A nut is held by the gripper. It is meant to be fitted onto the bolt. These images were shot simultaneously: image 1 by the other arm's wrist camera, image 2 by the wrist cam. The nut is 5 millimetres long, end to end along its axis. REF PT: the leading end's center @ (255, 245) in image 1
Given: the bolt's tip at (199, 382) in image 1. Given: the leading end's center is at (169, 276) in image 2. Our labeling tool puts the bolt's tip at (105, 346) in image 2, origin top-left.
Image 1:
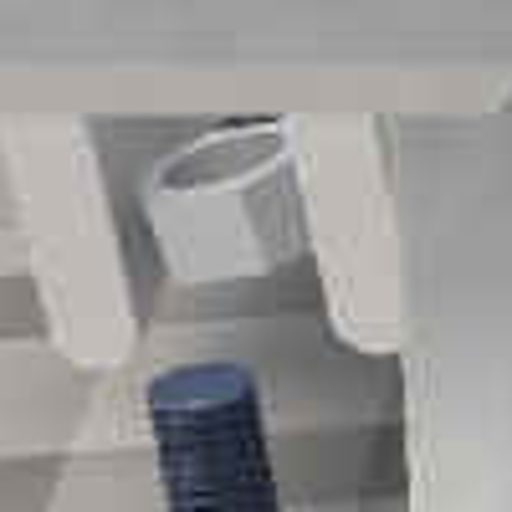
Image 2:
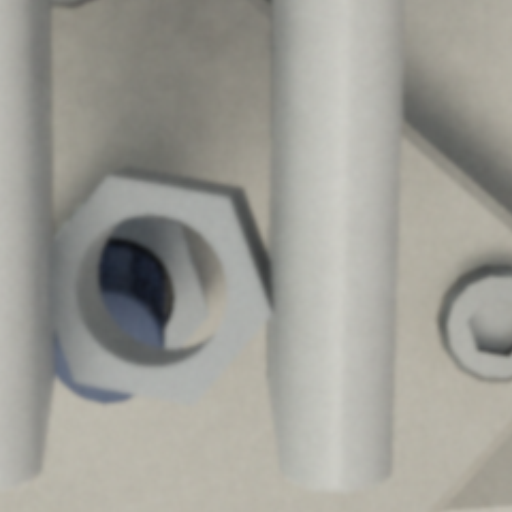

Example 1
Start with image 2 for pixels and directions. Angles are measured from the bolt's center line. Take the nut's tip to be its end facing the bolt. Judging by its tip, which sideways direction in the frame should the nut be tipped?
Left
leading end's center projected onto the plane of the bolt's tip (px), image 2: (170, 260)
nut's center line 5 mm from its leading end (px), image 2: (151, 290)
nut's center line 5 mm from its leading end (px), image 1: (223, 162)
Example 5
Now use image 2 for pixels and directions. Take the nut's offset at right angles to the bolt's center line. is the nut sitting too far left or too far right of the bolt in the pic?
too far right
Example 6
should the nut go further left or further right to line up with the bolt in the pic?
further left
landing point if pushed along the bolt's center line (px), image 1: (274, 346)
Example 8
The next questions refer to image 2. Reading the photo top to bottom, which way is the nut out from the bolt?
Toward the top
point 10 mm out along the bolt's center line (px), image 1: (165, 211)
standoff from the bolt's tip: 6.0 mm
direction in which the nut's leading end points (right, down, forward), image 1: [0.23, 0.86, 0.45]
